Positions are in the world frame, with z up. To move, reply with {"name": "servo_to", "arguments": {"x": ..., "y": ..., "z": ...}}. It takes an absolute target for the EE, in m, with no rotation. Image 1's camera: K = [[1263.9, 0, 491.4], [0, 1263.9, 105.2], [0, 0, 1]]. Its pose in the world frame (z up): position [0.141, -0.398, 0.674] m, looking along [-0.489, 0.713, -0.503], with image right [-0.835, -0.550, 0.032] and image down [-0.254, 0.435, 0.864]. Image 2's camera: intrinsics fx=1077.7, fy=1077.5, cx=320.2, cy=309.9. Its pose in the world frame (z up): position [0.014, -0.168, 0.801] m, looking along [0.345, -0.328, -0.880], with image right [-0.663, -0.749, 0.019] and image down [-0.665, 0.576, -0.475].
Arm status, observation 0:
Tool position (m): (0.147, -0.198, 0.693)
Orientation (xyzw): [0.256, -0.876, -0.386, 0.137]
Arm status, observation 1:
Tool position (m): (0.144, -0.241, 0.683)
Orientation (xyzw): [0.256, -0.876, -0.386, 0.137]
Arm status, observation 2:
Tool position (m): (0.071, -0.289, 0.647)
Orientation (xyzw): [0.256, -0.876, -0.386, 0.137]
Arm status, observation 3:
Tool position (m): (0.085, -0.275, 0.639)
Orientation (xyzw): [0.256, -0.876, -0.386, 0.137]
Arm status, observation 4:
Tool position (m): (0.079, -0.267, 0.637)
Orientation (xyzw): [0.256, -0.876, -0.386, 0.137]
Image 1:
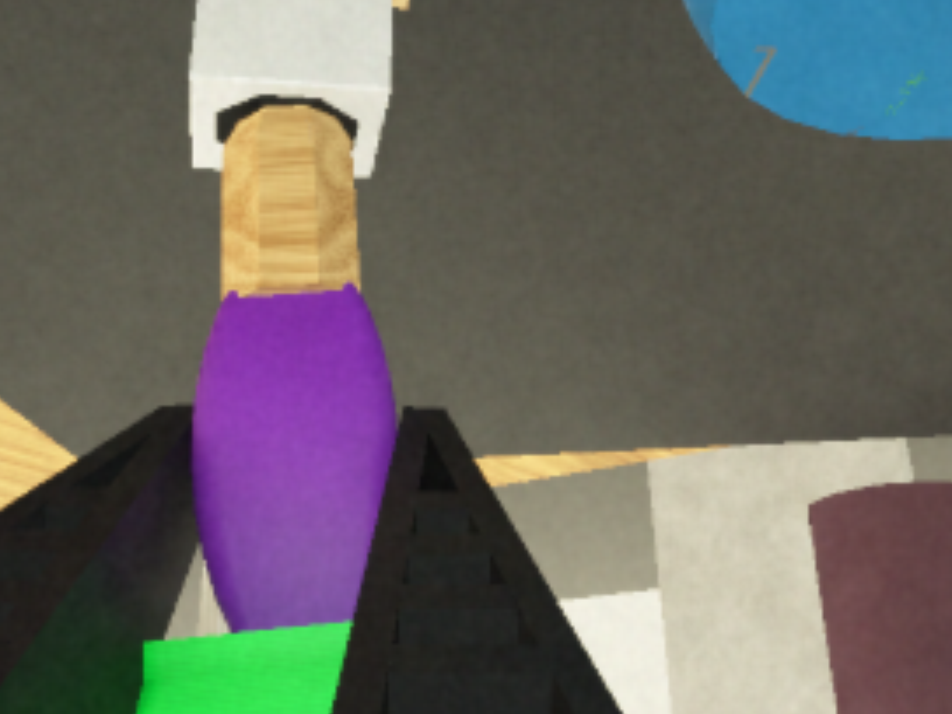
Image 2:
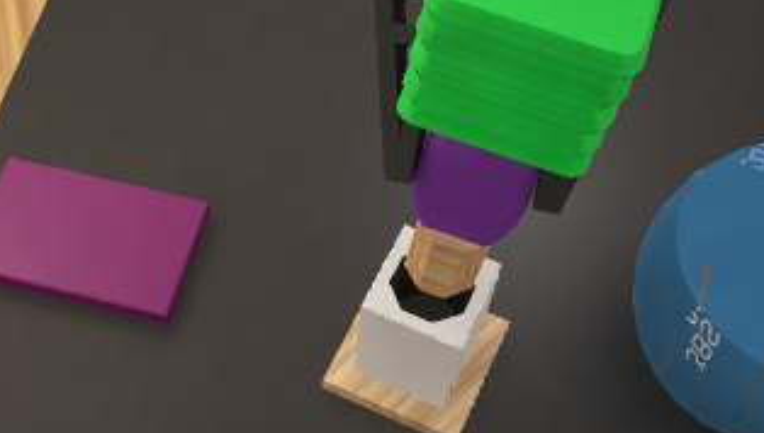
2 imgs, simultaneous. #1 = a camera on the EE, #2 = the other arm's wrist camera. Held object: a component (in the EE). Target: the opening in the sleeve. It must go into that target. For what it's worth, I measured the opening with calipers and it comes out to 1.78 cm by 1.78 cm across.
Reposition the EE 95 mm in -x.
{"name": "servo_to", "arguments": {"x": -0.016, "y": -0.267, "z": 0.637}}
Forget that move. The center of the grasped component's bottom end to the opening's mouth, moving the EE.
{"name": "servo_to", "arguments": {"x": 0.078, "y": -0.264, "z": 0.636}}
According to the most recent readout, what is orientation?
[0.256, -0.876, -0.386, 0.137]
